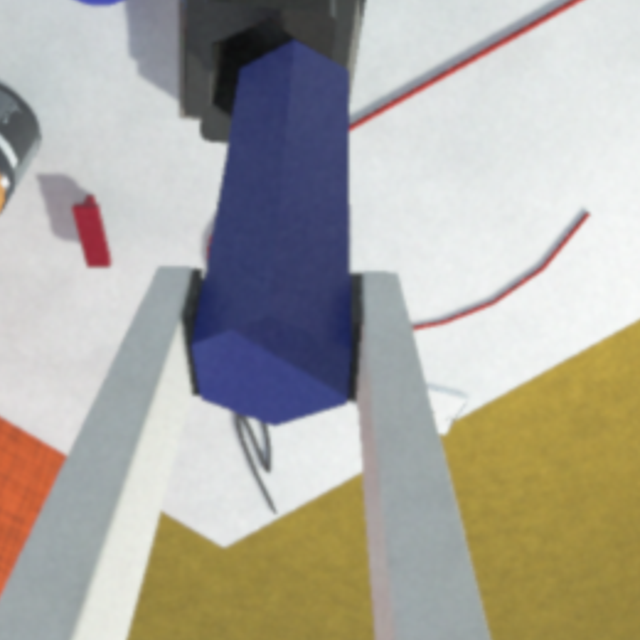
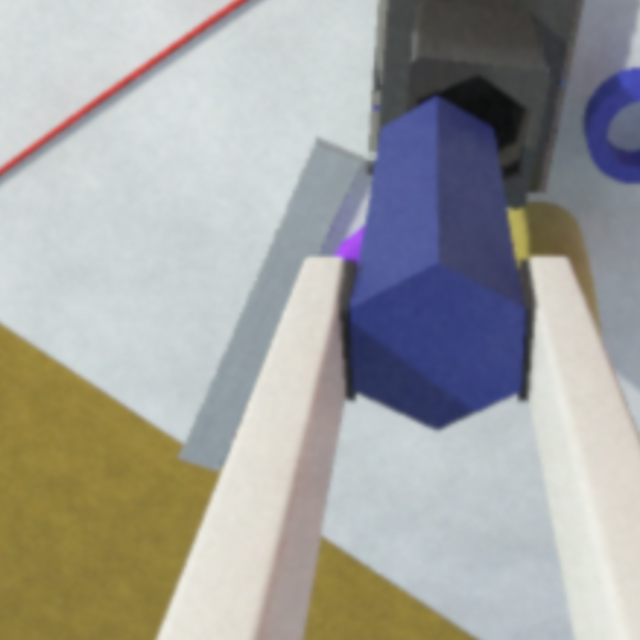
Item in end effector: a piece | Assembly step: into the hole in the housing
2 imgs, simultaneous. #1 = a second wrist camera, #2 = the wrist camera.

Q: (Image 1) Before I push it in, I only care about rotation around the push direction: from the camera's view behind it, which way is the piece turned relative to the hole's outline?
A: Counterclockwise
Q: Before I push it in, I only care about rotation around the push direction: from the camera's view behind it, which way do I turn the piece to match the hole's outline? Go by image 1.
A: Clockwise
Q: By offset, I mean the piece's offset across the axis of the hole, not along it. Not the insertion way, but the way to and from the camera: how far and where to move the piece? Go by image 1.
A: 1.9 mm farther from the camera
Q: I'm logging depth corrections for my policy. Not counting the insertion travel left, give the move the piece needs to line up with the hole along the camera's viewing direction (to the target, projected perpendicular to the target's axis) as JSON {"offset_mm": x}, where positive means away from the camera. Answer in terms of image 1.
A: {"offset_mm": 1.9}
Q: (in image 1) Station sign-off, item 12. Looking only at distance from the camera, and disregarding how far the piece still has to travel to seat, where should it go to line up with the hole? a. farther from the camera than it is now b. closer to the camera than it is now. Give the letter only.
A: a
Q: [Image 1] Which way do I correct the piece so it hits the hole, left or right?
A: left
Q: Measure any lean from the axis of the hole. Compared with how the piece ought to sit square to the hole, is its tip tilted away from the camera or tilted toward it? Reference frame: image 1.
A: Toward it
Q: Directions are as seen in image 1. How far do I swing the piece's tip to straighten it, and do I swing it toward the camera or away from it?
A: 7°, away from the camera
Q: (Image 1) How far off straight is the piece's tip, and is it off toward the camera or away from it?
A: 7°, toward the camera
